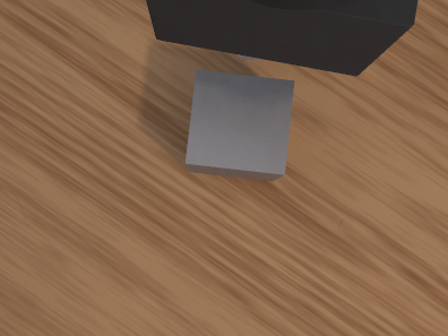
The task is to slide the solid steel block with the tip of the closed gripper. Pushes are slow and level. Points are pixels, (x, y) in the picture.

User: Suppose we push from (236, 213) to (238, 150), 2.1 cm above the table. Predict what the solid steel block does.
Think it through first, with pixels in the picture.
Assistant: In the picture, it goes mostly up.
The center of mass is at (237, 129).
The push's line passes through the center of mass.
Pushing up, through the center of mass, slides it with almost no turn.
Answer: It slides along with almost no turn.
